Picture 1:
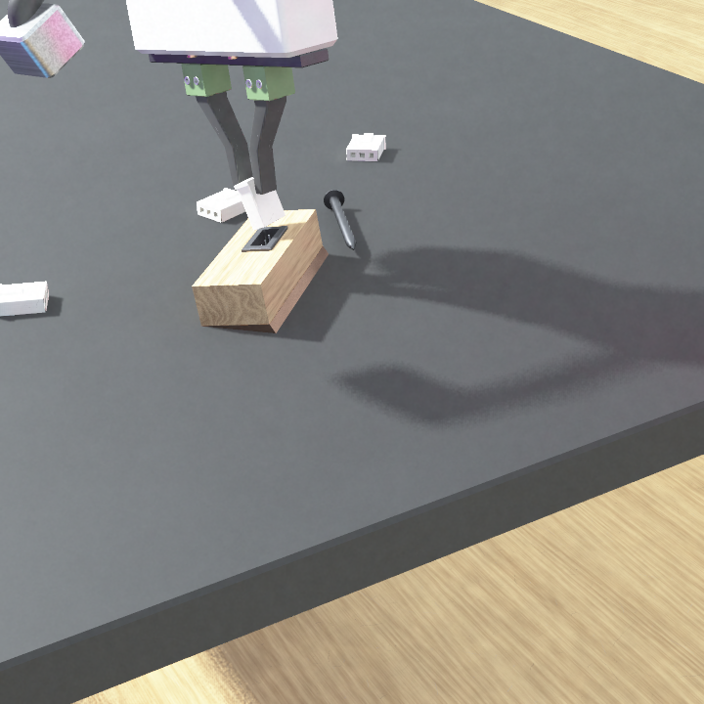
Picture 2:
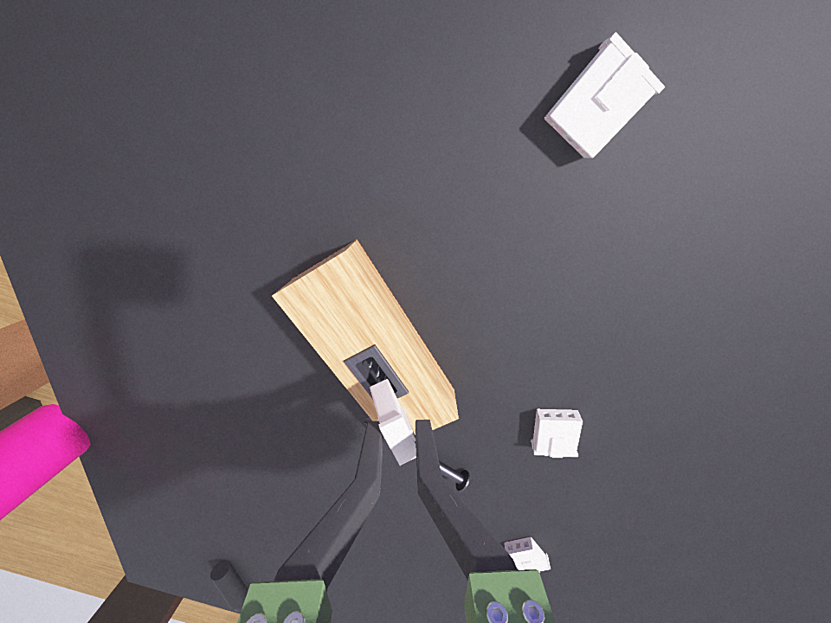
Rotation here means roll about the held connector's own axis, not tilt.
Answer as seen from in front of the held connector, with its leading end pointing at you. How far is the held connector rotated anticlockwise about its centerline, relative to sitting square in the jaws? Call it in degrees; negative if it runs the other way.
-18
